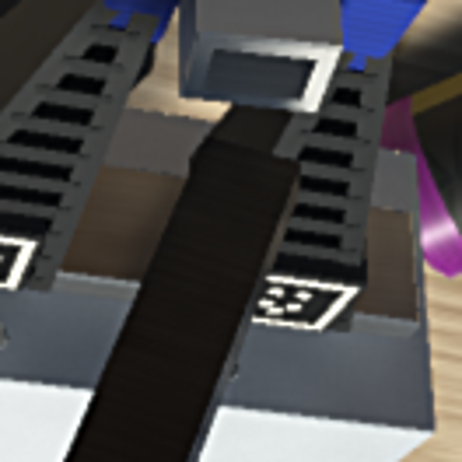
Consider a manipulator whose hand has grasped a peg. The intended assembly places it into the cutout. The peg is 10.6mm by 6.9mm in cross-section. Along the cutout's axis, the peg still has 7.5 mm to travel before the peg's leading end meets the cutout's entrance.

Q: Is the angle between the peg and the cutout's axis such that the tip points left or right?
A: Right
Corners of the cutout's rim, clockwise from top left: [213, 48], [318, 59], [301, 100], [201, 90]
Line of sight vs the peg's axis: 54°
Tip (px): [251, 168]

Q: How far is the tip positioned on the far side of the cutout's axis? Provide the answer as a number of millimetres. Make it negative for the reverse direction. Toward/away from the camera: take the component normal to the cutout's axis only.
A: 6

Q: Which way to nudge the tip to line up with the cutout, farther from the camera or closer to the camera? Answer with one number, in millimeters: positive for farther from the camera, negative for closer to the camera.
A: -6
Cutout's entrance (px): [258, 75]

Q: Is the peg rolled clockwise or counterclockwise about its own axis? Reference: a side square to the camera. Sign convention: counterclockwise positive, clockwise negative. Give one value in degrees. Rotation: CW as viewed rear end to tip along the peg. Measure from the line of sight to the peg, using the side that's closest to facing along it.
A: 10
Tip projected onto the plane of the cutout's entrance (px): [250, 111]
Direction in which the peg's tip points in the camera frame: [0.34, -0.75, 0.56]
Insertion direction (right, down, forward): [0.01, -0.84, 0.55]
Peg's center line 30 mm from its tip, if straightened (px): [258, 430]

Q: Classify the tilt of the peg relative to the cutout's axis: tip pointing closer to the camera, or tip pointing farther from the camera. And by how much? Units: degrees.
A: Farther, 5°
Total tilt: 19°
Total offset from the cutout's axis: 7 mm
